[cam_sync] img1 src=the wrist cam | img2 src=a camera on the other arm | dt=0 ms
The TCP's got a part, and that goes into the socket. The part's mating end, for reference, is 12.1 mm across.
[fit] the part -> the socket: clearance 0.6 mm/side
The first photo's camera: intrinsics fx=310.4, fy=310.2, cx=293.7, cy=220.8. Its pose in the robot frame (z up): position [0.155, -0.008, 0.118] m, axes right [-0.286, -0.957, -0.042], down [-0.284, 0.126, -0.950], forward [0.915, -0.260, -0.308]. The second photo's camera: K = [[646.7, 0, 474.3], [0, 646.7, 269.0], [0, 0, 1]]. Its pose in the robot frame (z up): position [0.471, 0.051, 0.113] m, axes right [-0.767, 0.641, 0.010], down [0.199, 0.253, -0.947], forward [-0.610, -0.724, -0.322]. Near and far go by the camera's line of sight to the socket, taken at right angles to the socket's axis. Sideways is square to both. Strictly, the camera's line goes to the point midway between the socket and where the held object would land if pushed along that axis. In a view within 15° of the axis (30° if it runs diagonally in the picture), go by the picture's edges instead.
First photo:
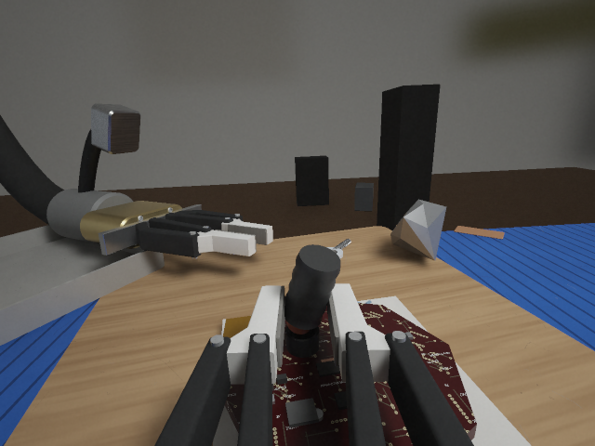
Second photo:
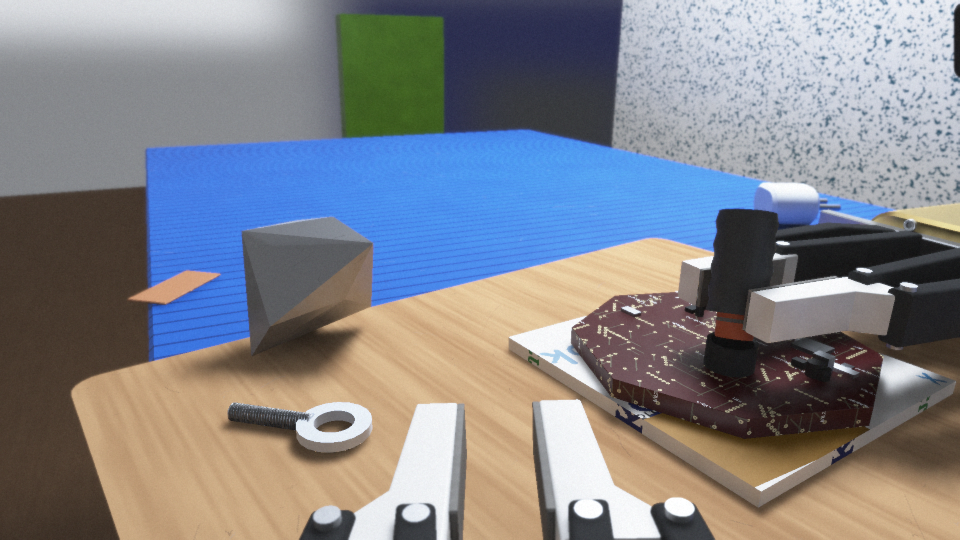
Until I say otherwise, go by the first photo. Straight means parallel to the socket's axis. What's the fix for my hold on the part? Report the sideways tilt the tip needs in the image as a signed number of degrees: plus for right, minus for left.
14°
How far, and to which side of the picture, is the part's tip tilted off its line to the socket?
14° to the left
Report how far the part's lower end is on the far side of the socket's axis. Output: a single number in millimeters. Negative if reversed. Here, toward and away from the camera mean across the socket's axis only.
+1.5
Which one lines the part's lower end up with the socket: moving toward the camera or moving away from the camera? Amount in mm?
toward, 1.5 mm
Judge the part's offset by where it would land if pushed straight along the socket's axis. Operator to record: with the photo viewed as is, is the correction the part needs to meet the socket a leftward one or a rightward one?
Rightward
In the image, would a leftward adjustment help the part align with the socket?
No
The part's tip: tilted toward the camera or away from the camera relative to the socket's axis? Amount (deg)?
away, 13°
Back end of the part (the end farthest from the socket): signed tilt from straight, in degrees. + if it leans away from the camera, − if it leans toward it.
-13°
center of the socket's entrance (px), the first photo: [302, 329]
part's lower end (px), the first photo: [298, 324]
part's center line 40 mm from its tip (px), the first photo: [319, 261]
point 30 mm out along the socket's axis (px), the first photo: [300, 274]
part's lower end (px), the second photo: [733, 338]
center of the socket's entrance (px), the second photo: [732, 341]
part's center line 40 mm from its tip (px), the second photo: [747, 218]
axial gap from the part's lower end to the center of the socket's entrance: 2.1 mm
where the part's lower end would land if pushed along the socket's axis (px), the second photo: [732, 343]
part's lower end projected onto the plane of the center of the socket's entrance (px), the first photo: [298, 328]
